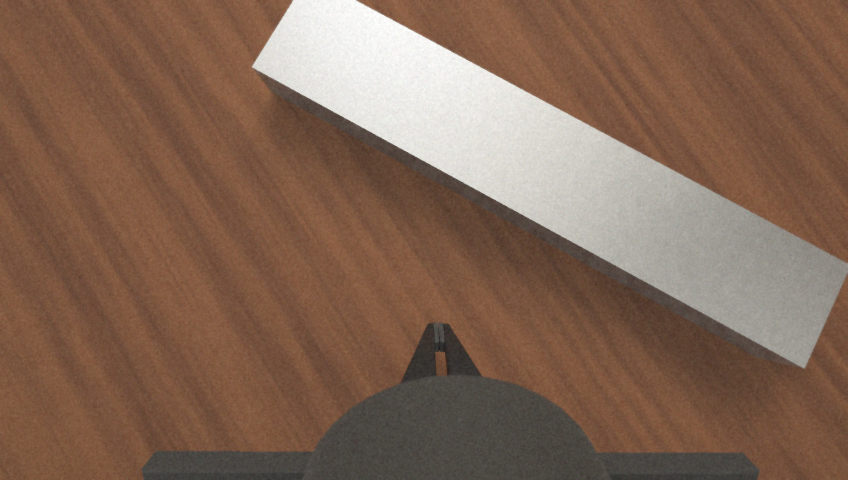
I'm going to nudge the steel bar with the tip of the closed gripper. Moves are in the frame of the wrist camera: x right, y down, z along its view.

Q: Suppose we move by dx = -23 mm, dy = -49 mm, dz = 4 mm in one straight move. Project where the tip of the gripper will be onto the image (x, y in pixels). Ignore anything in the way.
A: (381, 206)

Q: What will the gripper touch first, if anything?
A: Nothing
